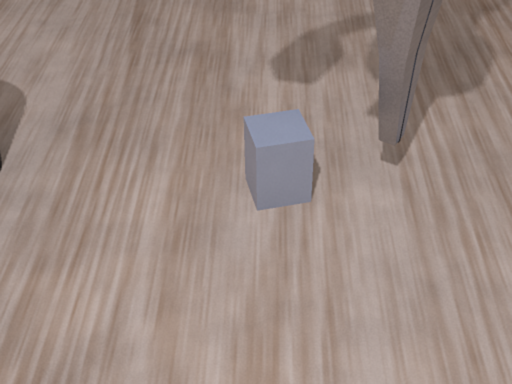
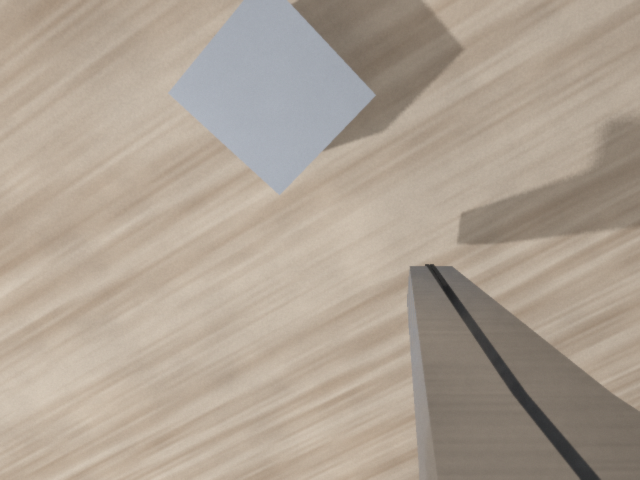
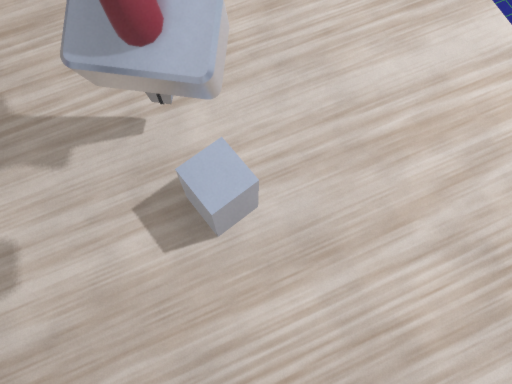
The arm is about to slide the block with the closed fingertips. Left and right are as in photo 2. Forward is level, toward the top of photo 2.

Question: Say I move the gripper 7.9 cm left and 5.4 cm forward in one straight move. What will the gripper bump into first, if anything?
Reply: The block
